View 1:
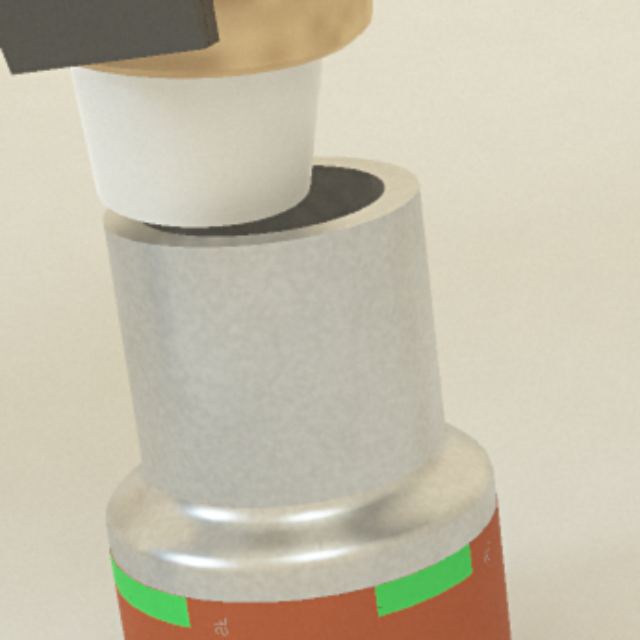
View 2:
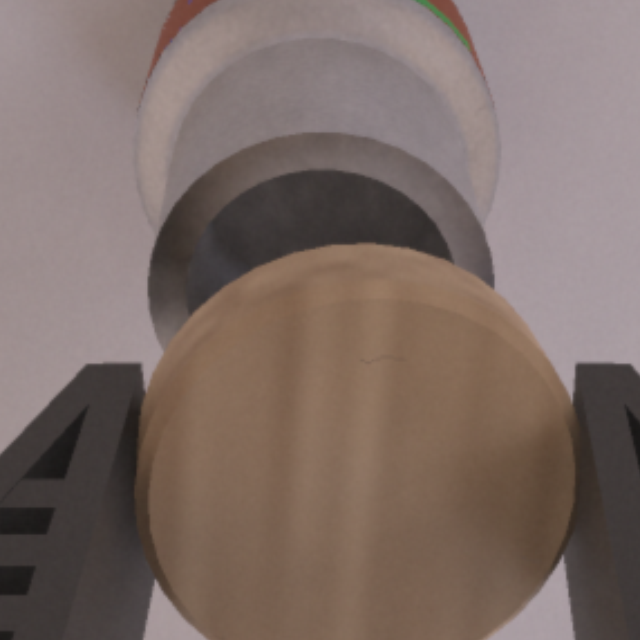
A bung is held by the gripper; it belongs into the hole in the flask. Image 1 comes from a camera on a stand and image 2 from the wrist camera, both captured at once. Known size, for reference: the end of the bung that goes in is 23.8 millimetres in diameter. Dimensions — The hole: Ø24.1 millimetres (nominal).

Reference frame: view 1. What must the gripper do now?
Swing the bung's back end 5° left and 7° away from the camera, pivoting on its leading end. Move the bung 5 mm right and 1 mm toward the camera. Then slide it straight in.
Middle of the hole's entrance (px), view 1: (262,199)
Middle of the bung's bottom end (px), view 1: (204,186)
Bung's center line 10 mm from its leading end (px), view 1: (199,88)
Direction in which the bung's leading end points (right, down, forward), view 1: [-0.03, 0.88, 0.47]
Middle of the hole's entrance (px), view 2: (322,295)
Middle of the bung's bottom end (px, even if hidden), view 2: (329,358)
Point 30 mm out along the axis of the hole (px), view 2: (328,493)
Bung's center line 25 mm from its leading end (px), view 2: (364,492)
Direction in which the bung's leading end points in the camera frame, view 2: [-0.15, -0.37, 0.92]
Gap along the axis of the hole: 2 mm
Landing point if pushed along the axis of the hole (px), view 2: (329,349)
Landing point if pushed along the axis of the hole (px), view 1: (206,202)

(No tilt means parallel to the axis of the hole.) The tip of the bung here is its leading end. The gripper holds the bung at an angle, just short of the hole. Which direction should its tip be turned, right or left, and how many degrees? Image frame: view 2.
Right, 5 degrees

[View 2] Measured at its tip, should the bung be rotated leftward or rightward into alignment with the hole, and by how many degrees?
Rightward, 5°
